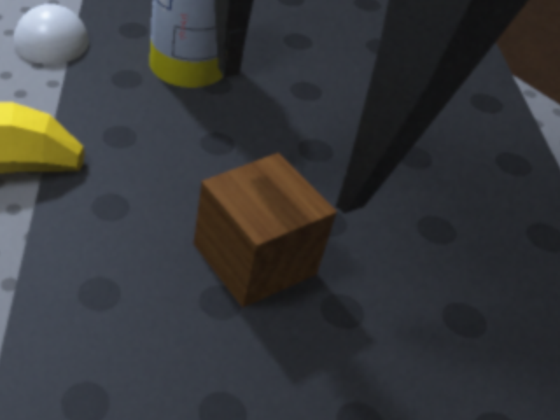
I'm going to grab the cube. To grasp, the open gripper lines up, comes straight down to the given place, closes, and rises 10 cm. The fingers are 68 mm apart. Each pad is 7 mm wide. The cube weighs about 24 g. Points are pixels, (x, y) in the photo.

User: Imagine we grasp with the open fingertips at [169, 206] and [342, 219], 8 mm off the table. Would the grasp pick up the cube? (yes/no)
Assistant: no
